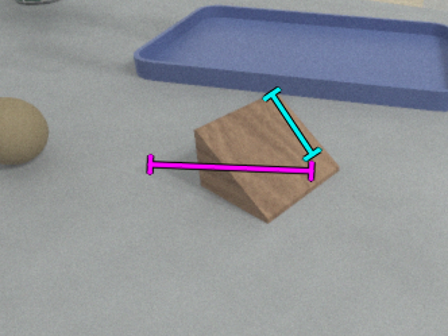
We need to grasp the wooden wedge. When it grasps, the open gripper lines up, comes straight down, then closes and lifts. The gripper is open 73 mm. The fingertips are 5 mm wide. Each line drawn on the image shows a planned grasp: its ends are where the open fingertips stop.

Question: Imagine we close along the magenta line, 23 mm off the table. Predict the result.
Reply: The fingers miss it, and close on air.
